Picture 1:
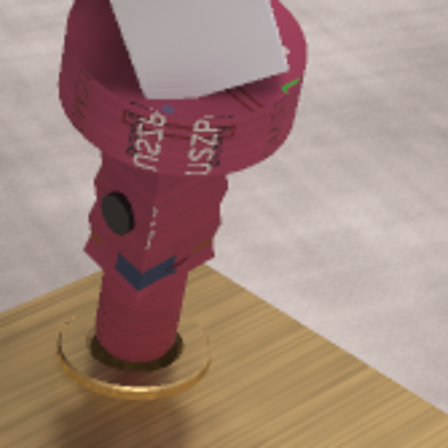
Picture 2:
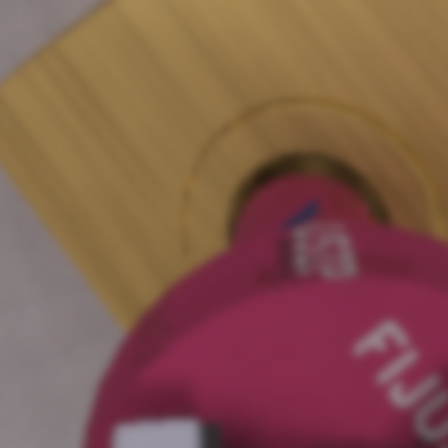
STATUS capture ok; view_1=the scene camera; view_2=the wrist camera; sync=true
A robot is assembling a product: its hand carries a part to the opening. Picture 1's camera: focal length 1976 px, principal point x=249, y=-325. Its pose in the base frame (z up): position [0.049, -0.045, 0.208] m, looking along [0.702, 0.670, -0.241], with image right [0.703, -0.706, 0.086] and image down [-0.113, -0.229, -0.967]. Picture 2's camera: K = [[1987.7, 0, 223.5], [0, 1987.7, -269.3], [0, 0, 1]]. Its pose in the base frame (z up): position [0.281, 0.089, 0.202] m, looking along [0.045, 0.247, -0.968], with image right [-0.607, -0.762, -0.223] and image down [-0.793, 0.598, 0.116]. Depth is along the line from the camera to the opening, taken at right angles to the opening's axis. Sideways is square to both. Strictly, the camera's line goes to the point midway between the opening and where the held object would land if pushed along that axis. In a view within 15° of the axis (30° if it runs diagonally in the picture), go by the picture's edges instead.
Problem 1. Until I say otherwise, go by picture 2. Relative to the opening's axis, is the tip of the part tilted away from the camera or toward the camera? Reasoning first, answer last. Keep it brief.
Tip at x=305, y=242
30 mm back along its center line: x=325, y=369
If it were straight, that would be at x=234, y=382
The difference has a component of 50.5 px toward the camera
At about 11.89 px/mm, that's 50.5 / 11.89 = 4.2 mm
Its rear end leans asin(4.2 / 30) = 8° that way, so its tip points away from the camera
Answer: away

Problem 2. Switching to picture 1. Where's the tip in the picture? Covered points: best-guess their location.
x=135, y=331

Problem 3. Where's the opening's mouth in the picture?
x=134, y=343

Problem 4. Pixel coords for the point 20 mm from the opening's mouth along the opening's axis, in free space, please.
x=143, y=231

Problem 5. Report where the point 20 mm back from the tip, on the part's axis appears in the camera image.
x=151, y=239

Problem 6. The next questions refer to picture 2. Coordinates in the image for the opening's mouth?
x=308, y=233

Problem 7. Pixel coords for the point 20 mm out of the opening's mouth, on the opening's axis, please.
x=265, y=319

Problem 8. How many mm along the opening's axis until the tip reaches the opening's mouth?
2.1 mm

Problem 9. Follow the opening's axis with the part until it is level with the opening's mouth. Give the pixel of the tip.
x=309, y=234

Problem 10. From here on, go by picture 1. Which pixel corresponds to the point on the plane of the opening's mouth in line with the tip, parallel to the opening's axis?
x=134, y=343

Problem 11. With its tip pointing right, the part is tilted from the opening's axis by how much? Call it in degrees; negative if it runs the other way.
-4

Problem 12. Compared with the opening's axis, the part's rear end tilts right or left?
right
